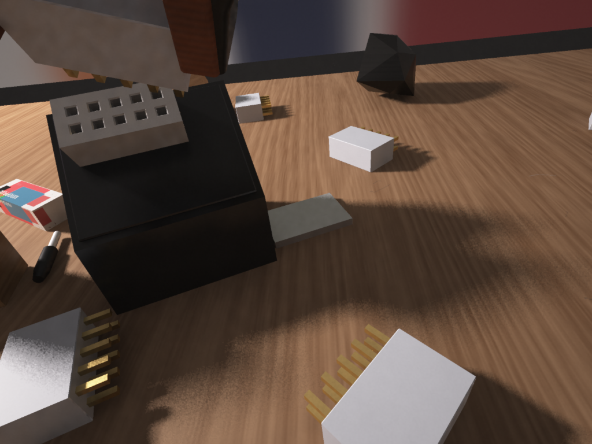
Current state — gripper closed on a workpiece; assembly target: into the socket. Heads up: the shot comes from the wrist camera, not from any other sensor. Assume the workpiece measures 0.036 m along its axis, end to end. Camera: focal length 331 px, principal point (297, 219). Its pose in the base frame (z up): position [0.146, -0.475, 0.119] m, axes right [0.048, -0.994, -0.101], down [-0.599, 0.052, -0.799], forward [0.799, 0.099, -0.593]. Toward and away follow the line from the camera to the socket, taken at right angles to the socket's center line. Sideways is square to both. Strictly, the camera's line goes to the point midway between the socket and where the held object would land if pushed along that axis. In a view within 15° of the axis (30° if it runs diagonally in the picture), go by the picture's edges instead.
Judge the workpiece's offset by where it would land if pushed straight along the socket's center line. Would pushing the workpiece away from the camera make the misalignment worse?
No
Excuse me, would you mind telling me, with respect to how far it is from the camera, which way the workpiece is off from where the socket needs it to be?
Too near the camera
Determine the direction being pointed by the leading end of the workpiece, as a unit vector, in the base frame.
[0.67, 0.29, -0.68]
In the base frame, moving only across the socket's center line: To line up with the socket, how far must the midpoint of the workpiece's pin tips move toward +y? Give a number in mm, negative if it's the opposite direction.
13.0
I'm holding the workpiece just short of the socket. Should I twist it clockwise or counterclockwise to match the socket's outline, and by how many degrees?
Counterclockwise, 25 degrees.
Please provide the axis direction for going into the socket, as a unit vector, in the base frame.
[0.58, 0.26, -0.77]
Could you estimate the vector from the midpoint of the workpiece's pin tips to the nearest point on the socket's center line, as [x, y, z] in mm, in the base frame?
[0.2, 13.0, 4.5]
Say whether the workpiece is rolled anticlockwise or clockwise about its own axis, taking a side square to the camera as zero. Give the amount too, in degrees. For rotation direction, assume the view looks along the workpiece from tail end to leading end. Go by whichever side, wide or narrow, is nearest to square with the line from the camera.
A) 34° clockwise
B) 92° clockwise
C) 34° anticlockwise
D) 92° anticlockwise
A
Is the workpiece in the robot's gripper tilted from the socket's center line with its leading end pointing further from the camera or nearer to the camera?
further
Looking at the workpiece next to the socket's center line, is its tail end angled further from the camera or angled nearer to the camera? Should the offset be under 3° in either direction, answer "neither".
nearer
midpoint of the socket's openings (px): (117, 110)
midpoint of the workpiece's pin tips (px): (130, 72)
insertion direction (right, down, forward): [-0.15, 0.28, 0.95]
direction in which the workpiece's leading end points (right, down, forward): [-0.19, 0.16, 0.97]
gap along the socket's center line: 26.4 mm
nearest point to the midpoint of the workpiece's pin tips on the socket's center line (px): (87, 61)
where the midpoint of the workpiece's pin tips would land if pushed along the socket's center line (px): (152, 119)
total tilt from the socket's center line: 7°
